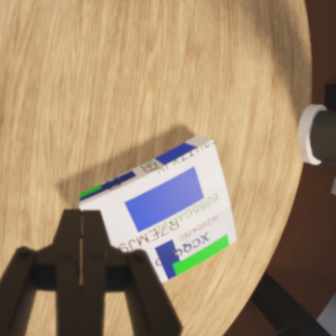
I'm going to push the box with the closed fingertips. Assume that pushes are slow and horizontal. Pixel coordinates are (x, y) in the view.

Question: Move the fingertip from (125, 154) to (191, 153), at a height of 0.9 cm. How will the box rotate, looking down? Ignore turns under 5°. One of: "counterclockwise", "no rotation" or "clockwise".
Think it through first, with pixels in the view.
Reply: In the view, it goes mostly right.
The center of mass is at (166, 222).
The push's line passes above the center of mass.
Pushing right, above the center of mass, turns it clockwise.
Answer: clockwise
